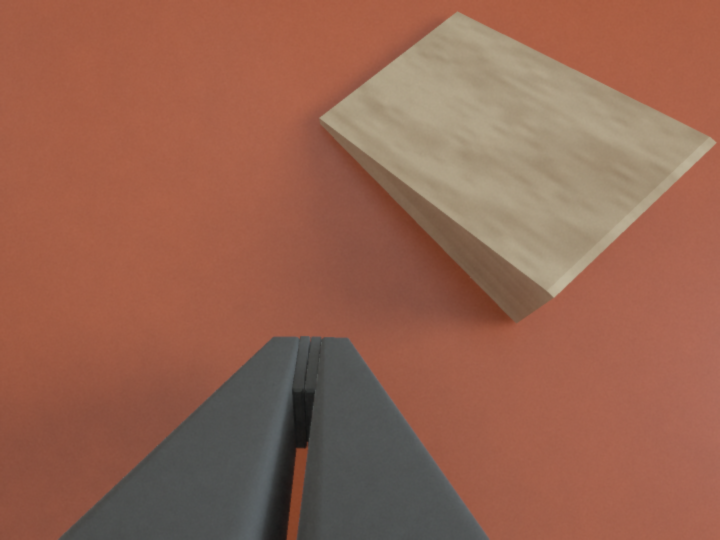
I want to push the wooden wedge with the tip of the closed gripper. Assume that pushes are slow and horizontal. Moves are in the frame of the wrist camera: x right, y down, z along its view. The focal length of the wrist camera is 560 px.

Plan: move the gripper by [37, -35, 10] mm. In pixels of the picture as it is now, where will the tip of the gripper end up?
[469, 211]

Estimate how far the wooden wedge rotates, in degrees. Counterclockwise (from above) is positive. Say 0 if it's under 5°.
0
